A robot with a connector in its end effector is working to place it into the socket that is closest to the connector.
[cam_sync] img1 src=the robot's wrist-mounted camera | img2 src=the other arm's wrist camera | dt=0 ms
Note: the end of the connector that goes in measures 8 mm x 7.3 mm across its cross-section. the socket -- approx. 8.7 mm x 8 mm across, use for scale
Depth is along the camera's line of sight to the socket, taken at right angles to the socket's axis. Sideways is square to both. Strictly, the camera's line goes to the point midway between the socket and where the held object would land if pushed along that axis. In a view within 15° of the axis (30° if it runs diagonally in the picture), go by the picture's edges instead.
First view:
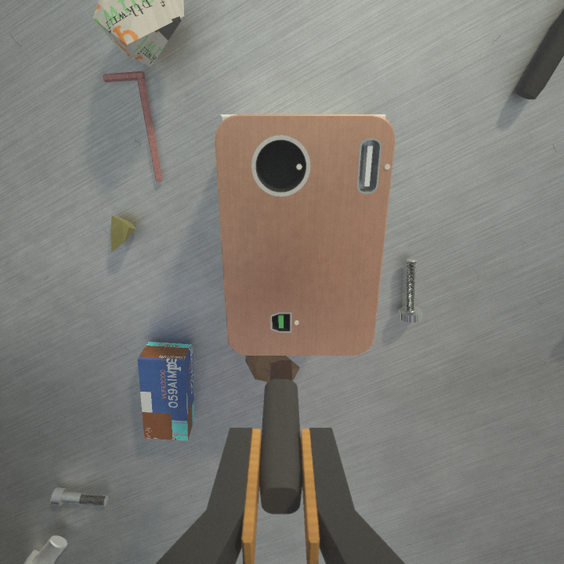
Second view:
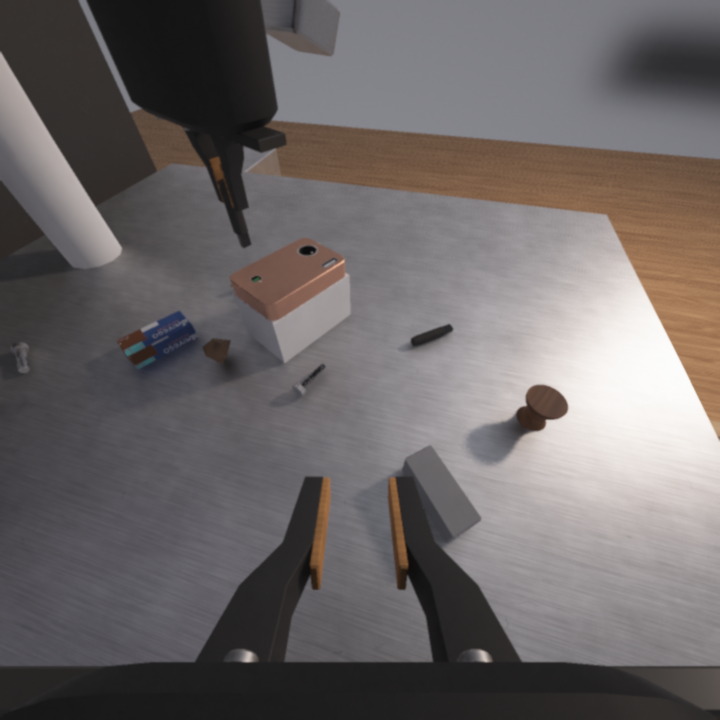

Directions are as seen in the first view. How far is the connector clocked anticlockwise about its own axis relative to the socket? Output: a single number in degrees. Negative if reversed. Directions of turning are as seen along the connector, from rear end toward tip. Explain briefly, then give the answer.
Across its tip, its midline runs from (270, 369) to (291, 369)
Matched to the socket, that would run from (270, 369) to (291, 369)
So it's rolled about 0°
Answer: 0

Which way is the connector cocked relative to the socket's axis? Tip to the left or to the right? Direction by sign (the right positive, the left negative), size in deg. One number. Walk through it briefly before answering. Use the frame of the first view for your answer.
Tip at (281, 369)
50 mm back along its center line: (280, 495)
If it were straight, that would be at (280, 495)
The difference has a component of 0.0 px to the right
At about 4.26 px/mm, that's 0.0 / 4.26 = 0.0 mm
Its rear end leans asin(0.0 / 50) = 0° that way
Answer: 0

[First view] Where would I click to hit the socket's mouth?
(281, 322)

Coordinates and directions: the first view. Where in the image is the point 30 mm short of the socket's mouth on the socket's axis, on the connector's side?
(280, 361)

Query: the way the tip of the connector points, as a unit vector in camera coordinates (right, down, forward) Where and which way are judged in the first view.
[0.00, -0.38, 0.92]

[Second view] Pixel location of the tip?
(245, 245)

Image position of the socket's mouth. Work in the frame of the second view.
(255, 278)

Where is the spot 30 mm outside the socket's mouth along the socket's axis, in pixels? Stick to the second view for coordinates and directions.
(246, 250)

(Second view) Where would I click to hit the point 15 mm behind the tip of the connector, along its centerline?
(240, 228)

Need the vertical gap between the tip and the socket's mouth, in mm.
34.8 mm

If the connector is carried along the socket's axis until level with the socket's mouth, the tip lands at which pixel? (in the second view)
(255, 278)

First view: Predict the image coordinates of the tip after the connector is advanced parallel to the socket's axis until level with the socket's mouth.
(281, 322)
